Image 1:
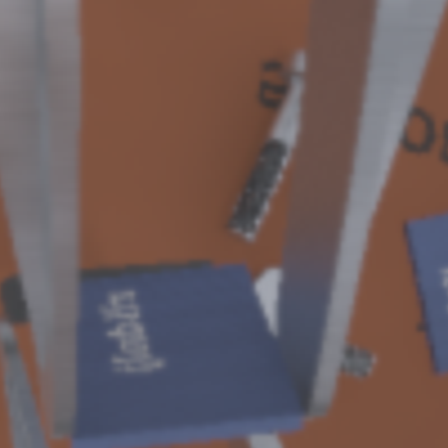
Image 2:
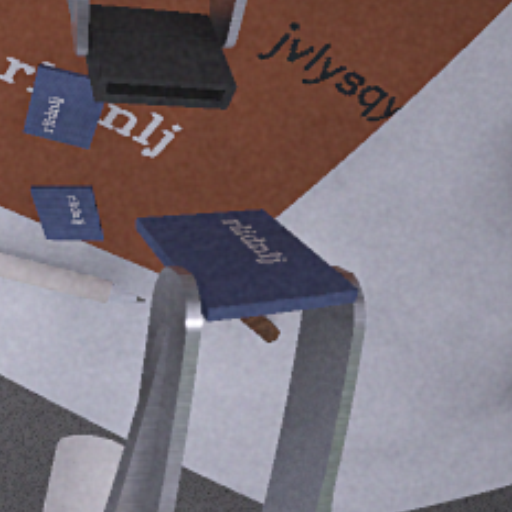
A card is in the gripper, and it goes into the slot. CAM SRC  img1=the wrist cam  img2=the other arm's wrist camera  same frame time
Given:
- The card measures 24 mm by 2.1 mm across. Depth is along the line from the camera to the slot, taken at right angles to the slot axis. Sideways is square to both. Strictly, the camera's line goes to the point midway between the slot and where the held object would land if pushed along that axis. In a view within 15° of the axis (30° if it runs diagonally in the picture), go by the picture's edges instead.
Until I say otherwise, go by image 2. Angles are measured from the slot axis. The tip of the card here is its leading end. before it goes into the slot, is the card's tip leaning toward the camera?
no
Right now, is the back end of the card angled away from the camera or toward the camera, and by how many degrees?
Toward the camera, 27 degrees
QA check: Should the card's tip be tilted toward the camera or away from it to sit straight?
The tip should be tilted 27° toward the camera.
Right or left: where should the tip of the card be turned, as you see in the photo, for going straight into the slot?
right
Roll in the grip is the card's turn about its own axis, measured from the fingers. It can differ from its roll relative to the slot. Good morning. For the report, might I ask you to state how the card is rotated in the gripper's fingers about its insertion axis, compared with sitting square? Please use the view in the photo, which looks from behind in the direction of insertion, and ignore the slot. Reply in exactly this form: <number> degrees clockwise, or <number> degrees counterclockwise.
4 degrees counterclockwise
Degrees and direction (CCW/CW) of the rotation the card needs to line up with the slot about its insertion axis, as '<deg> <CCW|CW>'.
3 CW
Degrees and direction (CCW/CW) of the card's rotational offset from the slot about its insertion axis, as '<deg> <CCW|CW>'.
3 CCW
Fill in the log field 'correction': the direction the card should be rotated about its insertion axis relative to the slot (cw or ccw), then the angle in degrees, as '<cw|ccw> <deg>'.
cw 3
